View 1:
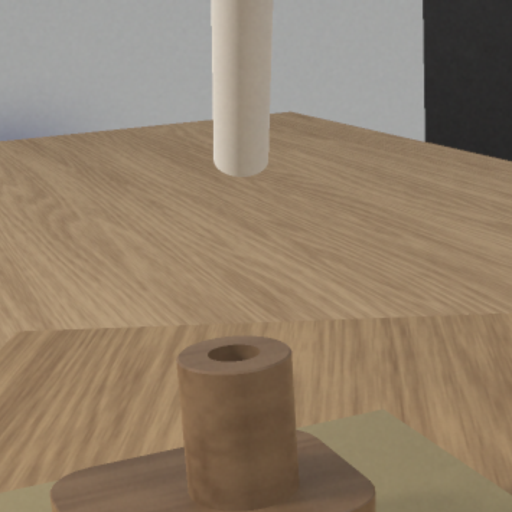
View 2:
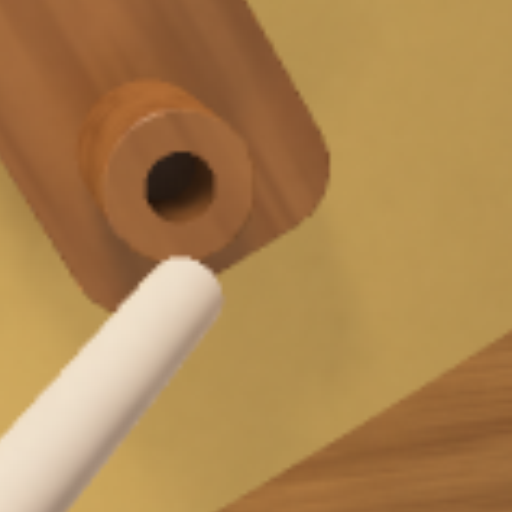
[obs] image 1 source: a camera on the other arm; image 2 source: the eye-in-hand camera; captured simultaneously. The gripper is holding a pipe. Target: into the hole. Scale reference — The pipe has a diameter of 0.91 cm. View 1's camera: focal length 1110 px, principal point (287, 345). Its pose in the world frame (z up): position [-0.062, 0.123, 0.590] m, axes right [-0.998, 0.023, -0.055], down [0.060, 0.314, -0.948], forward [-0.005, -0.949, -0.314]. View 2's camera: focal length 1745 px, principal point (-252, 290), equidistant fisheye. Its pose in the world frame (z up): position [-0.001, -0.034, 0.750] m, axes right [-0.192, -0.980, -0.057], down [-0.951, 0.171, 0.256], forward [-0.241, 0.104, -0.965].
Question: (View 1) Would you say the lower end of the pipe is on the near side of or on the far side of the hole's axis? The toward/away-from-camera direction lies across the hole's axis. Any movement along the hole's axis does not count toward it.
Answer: near side
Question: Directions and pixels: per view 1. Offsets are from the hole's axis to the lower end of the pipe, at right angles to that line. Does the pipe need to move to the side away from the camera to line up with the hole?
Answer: Yes
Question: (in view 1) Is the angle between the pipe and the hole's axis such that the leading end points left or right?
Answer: left
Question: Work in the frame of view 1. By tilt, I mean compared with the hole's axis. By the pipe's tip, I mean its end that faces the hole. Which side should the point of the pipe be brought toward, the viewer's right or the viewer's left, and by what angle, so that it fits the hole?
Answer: The viewer's right, 3°
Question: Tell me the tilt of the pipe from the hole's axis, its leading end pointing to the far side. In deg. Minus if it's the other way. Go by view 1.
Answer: 30
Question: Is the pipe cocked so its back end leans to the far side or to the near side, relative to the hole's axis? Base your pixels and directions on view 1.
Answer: near side
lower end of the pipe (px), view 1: (241, 159)
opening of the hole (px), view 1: (233, 352)
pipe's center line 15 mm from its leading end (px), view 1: (241, 83)
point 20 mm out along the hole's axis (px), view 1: (225, 246)
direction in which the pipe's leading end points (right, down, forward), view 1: [-0.04, 0.67, 0.74]
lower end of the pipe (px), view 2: (184, 295)
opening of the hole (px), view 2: (180, 187)
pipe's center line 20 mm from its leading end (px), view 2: (123, 369)
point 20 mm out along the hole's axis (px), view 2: (210, 220)
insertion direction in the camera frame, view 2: [0.06, -0.26, 0.96]
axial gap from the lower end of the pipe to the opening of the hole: 36.1 mm
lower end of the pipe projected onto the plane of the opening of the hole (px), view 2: (134, 224)
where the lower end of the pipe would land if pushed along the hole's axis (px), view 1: (255, 363)
